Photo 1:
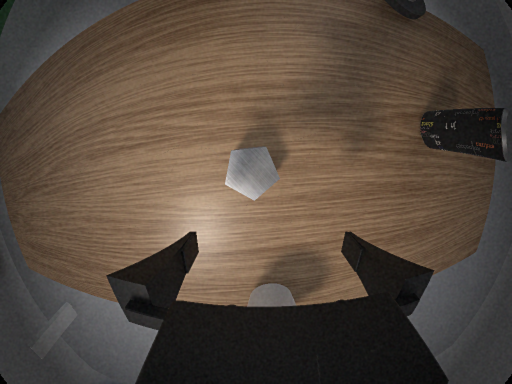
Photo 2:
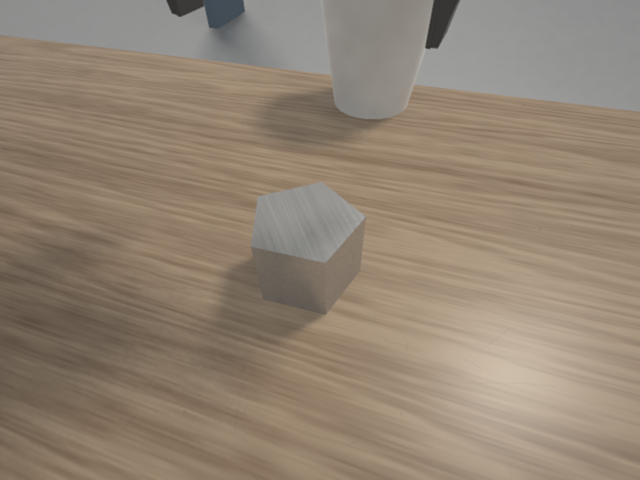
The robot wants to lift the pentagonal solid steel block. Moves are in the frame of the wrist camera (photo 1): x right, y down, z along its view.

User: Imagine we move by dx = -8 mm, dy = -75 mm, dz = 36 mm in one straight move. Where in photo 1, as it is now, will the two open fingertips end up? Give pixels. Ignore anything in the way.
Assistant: (201, 141) and (315, 143)

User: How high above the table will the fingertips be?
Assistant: 45 mm

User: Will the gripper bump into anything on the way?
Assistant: No.

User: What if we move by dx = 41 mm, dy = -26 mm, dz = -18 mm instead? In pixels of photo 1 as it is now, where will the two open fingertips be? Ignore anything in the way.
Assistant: (262, 204) and (407, 203)

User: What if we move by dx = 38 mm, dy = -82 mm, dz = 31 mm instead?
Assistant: (256, 129) and (364, 136)
